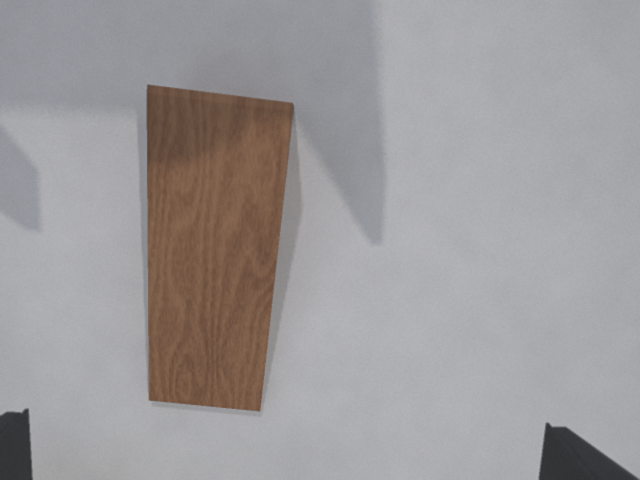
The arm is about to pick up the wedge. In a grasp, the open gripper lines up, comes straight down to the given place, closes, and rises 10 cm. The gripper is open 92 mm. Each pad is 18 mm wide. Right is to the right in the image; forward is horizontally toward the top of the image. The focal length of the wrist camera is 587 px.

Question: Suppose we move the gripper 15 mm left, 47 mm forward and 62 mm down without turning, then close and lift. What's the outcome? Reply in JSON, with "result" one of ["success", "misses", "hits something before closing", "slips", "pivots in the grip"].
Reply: {"result": "success"}

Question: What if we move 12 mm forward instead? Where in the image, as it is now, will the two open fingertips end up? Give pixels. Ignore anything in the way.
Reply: (25, 394) and (544, 408)
